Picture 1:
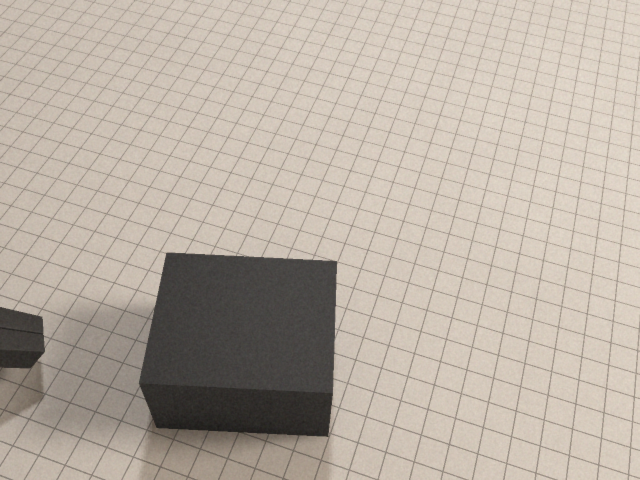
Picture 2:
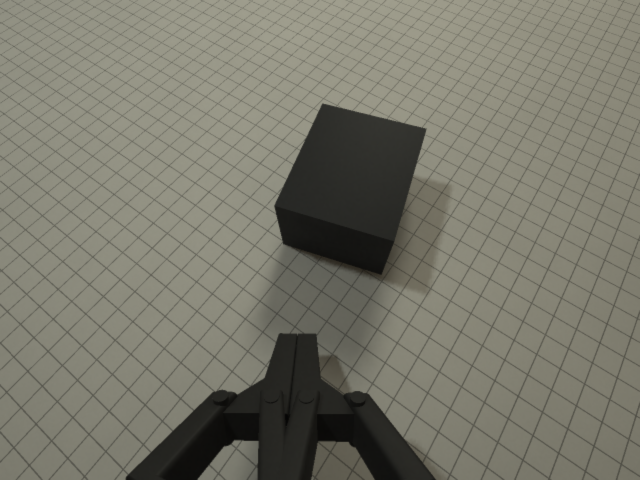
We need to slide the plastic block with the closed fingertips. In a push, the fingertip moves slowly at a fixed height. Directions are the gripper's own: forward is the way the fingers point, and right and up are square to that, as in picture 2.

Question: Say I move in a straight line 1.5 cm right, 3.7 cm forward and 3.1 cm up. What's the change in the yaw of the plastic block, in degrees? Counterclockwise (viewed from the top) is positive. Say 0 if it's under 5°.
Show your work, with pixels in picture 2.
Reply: The push goes from [297, 345] to [336, 234].
In picture 2, it goes mostly up.
The center of mass is at [351, 188]. Projected to the push's height, it's at [351, 194].
The push's line passes through the center of mass.
Pushing up, through the center of mass, slides it with almost no turn.
Answer: 0

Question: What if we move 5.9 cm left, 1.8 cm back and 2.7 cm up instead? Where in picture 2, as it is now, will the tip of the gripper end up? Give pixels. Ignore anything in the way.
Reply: [102, 313]
